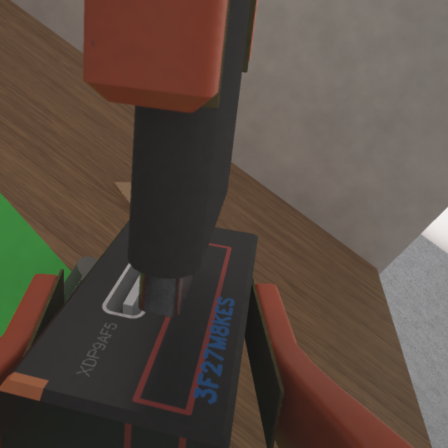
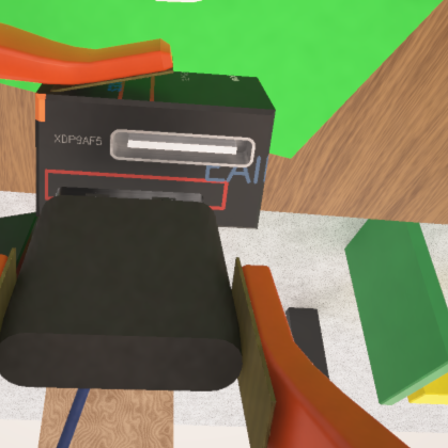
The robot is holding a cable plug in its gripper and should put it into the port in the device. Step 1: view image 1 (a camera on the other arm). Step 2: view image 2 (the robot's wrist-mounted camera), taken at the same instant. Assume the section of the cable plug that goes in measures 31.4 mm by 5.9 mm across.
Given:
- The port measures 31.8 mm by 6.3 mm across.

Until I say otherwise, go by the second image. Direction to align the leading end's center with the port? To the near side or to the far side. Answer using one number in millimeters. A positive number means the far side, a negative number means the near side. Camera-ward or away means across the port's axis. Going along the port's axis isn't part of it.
-8.1
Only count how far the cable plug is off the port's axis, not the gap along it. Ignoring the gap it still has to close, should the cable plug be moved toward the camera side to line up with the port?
Yes
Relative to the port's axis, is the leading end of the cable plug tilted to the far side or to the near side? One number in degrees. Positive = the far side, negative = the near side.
0
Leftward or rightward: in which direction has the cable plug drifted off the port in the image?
Leftward
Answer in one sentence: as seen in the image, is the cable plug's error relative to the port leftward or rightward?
Its error is leftward.
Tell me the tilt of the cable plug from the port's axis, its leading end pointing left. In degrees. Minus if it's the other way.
1
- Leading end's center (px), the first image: (183, 255)
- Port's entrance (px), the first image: (149, 262)
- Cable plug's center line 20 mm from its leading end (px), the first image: (193, 141)
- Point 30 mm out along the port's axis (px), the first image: (158, 118)
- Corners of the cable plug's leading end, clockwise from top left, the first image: (186, 213), (214, 218), (177, 320), (135, 311)
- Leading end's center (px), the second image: (130, 201)
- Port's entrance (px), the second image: (182, 148)
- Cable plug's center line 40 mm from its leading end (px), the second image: (122, 338)
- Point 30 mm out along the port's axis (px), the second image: (189, 218)
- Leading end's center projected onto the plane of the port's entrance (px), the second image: (132, 179)
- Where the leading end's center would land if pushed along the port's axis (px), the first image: (178, 305)
